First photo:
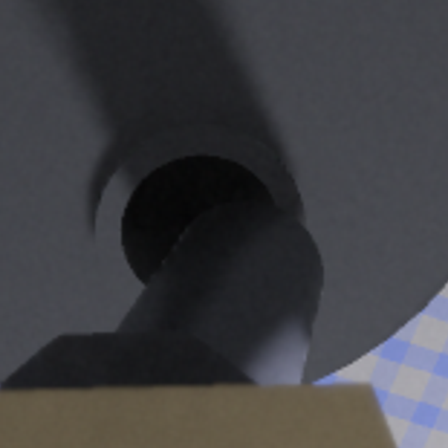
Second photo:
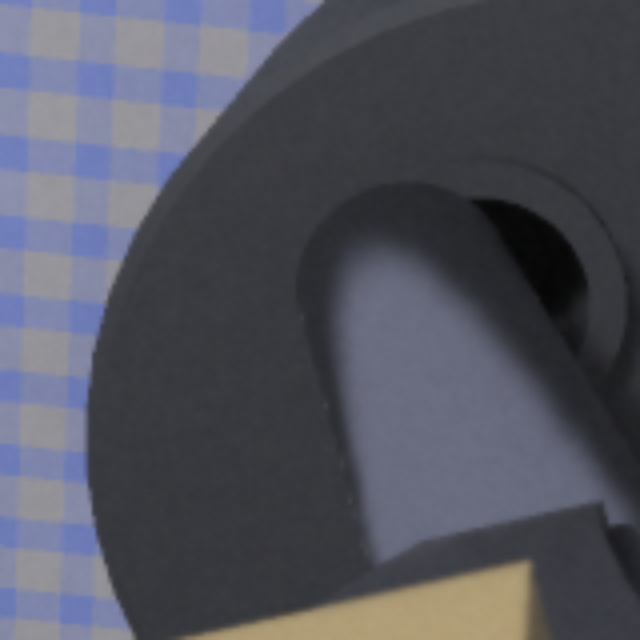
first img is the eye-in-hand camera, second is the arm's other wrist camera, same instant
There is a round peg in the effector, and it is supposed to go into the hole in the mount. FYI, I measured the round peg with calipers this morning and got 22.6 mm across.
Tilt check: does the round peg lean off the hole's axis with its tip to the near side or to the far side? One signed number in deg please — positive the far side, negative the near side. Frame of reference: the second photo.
0.0
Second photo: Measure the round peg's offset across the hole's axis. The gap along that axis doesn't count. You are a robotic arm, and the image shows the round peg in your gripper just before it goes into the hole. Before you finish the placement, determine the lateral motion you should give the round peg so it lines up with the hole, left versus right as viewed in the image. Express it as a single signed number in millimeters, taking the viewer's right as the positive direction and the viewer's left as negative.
+8 mm
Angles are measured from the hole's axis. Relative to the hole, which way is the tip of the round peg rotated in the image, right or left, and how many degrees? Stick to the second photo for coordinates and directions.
Left, 13.1 degrees
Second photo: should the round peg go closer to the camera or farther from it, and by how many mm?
farther from the camera, 2 mm
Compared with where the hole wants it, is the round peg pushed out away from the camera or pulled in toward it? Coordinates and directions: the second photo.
Pulled in
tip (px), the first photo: (246, 274)
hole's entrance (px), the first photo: (200, 231)
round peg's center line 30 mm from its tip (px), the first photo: (219, 334)
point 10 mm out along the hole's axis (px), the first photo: (204, 254)
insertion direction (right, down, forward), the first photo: [0.01, -0.30, 0.95]
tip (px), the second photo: (404, 285)
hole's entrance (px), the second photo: (479, 305)
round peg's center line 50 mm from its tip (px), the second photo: (490, 487)
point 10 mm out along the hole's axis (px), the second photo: (474, 334)
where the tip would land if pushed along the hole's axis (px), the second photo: (407, 273)
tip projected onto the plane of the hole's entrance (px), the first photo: (243, 263)
